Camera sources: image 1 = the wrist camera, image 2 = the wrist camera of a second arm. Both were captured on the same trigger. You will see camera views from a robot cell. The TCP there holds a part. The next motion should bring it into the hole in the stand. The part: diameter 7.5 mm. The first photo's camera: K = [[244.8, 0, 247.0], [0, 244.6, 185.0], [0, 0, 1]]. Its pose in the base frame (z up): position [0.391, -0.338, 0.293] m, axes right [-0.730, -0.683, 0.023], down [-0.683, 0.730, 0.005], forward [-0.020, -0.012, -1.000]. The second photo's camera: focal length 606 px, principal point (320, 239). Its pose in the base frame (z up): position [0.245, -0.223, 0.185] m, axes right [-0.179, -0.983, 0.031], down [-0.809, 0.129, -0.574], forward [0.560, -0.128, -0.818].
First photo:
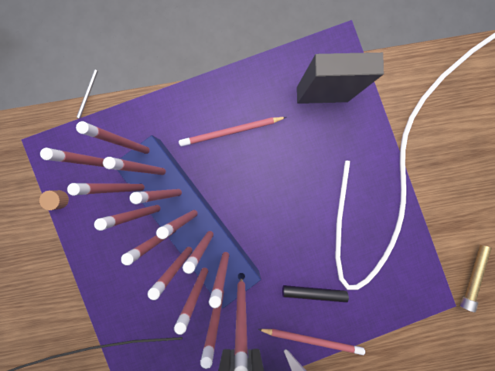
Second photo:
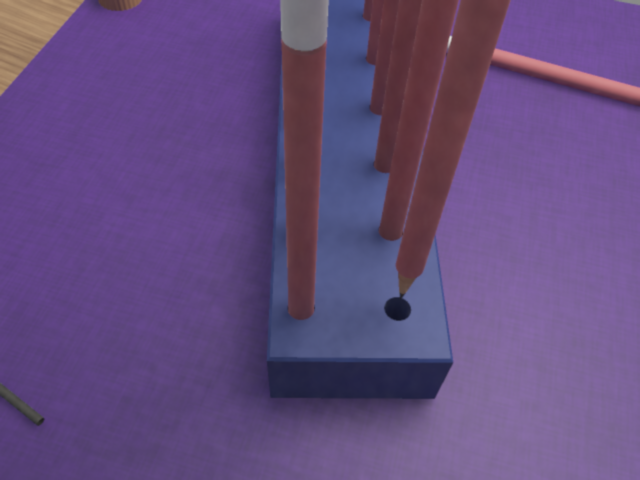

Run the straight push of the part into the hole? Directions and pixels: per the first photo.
Yes. It's lined up and straight, so slide it straight in.
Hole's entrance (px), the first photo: (241, 276)
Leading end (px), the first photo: (241, 278)
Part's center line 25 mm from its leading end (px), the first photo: (241, 288)
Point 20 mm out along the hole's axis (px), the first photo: (241, 283)
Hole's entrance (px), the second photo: (397, 308)
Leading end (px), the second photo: (400, 297)
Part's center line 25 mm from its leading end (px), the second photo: (414, 248)
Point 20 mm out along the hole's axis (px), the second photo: (407, 272)
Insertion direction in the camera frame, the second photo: [-0.03, 0.57, 0.82]
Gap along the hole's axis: 6.5 mm
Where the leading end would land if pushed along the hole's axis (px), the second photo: (397, 308)
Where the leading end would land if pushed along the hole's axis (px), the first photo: (241, 276)
